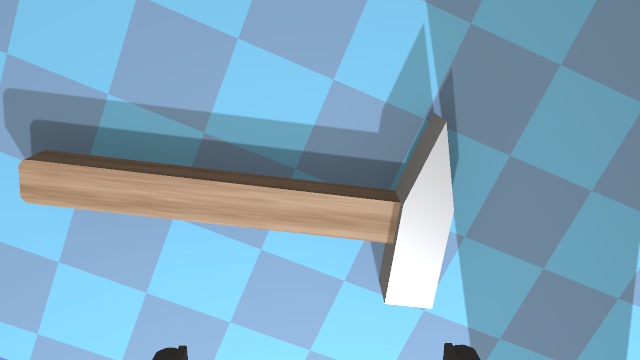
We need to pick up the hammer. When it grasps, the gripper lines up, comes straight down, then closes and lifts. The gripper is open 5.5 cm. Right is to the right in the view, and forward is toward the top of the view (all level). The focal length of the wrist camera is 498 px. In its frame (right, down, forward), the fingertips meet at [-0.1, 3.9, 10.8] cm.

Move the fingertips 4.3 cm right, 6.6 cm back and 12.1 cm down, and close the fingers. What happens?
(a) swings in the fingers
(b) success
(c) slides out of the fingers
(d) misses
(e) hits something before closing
d

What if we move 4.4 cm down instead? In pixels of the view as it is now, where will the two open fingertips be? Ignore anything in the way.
[223, 264] and [406, 262]
